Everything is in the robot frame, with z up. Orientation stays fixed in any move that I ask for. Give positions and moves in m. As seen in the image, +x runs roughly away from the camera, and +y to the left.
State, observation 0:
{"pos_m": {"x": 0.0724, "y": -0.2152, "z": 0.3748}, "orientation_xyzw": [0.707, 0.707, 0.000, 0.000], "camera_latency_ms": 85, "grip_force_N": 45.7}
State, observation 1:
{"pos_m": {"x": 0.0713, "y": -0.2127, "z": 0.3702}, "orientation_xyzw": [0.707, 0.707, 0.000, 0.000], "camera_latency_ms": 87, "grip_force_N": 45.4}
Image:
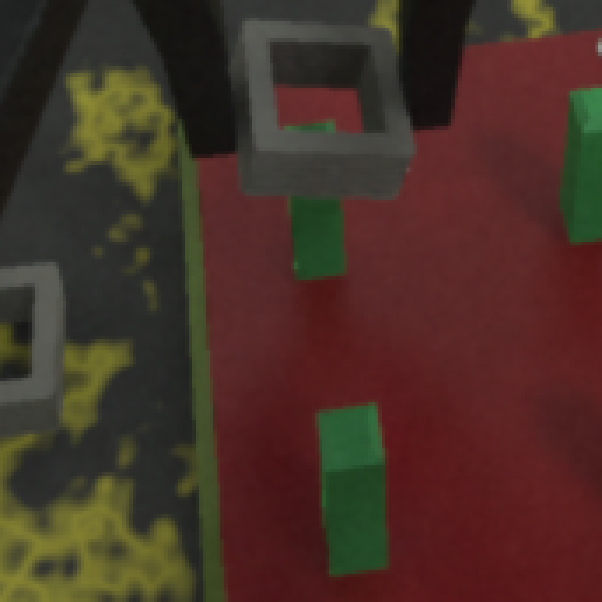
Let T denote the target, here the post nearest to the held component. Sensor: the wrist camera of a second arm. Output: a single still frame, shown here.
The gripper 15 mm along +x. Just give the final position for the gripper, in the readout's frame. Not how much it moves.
{"x": 0.0863, "y": -0.2127, "z": 0.3702}

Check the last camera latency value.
87 ms

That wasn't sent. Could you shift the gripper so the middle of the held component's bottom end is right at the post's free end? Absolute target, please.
{"x": 0.0749, "y": -0.2128, "z": 0.3633}
